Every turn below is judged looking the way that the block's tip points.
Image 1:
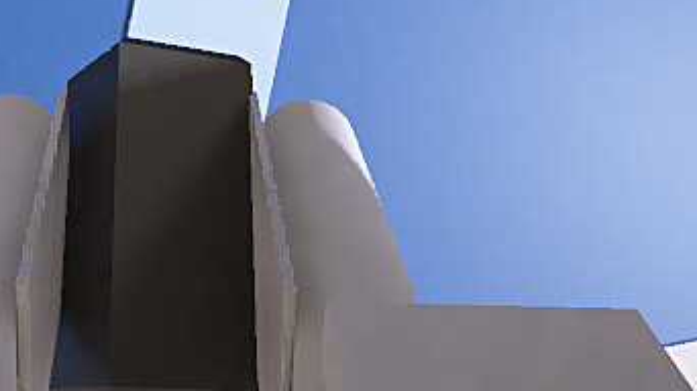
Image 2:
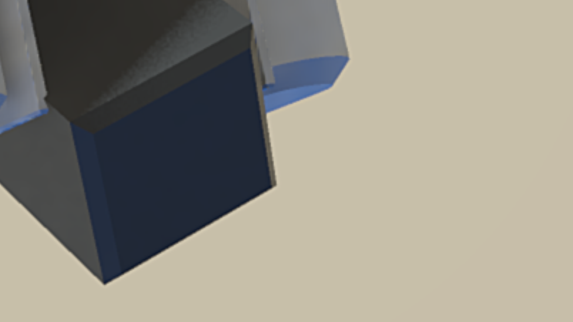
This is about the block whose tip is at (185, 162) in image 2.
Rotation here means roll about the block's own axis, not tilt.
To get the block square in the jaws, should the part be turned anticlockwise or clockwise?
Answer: anticlockwise
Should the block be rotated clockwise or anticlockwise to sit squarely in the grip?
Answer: anticlockwise
